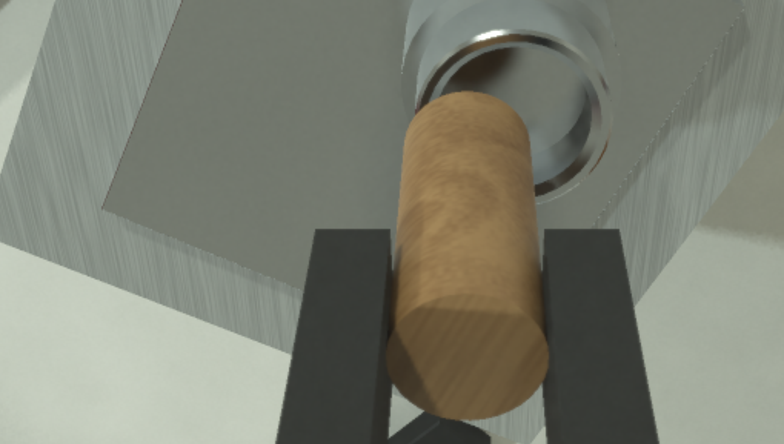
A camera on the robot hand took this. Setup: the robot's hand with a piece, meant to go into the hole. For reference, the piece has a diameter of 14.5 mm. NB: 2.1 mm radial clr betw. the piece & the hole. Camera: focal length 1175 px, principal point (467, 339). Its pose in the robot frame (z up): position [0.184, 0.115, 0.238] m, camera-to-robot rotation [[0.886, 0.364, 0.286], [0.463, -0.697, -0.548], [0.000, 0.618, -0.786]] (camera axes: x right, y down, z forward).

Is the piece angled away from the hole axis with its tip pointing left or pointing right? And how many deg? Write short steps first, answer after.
Tip at (467, 149)
30 mm back along its center line: (467, 304)
If it were straight, that would be at (467, 305)
The difference has a component of 0.1 px right
At about 10.61 px/mm, that's 0.1 / 10.61 = 0.0 mm
Its tail end leans asin(0.0 / 30) = 0° that way
Final answer: 0°
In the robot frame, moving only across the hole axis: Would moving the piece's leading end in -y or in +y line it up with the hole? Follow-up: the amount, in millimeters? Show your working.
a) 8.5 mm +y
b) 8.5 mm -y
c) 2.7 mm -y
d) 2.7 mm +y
Move right ≈ 5.5 mm, along [0.87, 0.50, 0.00]
Move away from the camera ≈ 0.1 mm, along [0.50, -0.87, 0.00]
y: 5.5 × 0.5 + 0.1 × -0.87 = 2.7 mm
Final answer: d
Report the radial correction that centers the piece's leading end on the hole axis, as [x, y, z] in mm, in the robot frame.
[4.8, 2.7, 0.0]
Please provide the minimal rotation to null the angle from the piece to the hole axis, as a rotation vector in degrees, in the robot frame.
[0, 0, 0]
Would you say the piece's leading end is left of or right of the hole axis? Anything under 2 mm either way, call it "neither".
left
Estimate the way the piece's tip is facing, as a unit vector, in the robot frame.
[0.00, 0.00, -1.00]
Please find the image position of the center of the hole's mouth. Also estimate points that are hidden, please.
(513, 124)
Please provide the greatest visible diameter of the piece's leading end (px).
126
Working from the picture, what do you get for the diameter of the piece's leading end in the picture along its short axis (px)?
111
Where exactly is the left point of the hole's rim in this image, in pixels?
(435, 127)
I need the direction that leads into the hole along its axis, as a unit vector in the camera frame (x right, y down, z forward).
[0.00, -0.62, 0.79]
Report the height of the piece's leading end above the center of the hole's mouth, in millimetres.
5.7
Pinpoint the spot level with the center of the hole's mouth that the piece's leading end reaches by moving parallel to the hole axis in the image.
(467, 125)
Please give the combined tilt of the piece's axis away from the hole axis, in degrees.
0
